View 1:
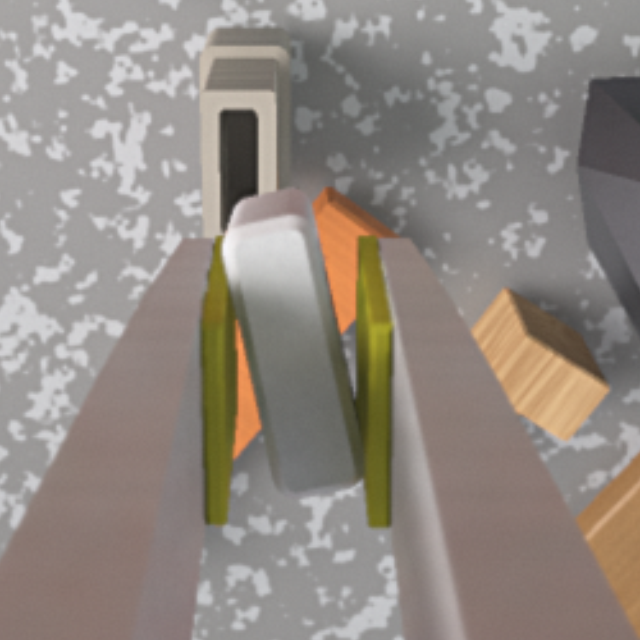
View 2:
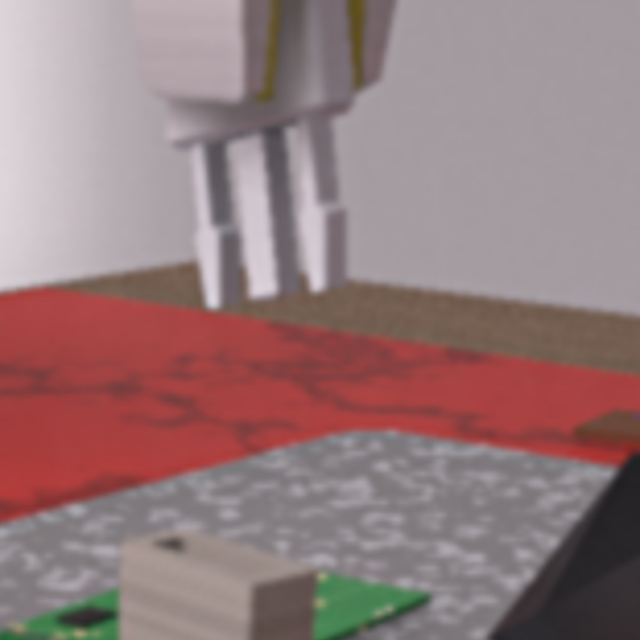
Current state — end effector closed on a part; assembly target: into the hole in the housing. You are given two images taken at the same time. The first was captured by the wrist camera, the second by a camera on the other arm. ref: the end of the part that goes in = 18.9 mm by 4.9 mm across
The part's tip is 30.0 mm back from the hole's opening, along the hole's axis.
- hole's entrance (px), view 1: (239, 173)
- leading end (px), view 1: (293, 261)
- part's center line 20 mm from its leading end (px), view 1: (293, 309)
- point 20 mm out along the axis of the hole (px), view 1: (230, 229)
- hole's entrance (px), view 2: (217, 555)
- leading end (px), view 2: (276, 297)
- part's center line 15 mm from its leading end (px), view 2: (263, 166)
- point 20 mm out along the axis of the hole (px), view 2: (223, 391)
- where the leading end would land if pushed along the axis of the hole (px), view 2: (263, 543)
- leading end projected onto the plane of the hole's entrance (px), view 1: (293, 169)

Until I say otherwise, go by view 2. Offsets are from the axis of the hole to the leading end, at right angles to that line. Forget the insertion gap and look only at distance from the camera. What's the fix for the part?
Move it toward the camera.

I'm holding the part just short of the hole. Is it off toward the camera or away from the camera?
It's off away from the camera.

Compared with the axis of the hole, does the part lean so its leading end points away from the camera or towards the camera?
towards

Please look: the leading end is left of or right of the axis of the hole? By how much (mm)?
5.7 mm right

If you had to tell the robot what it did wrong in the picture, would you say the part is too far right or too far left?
I'd say it's too far right.

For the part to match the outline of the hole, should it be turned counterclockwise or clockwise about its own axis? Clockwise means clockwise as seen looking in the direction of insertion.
clockwise

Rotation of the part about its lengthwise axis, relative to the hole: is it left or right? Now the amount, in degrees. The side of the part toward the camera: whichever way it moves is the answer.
12 degrees right

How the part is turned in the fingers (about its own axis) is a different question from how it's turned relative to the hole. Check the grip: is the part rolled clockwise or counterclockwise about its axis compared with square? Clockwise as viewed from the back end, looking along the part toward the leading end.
counterclockwise

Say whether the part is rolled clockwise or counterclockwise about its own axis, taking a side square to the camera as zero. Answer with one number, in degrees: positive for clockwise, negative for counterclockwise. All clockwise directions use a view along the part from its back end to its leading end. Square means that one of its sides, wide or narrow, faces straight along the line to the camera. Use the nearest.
36

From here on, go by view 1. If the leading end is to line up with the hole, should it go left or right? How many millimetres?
8.0 mm left

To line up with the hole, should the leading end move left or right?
left
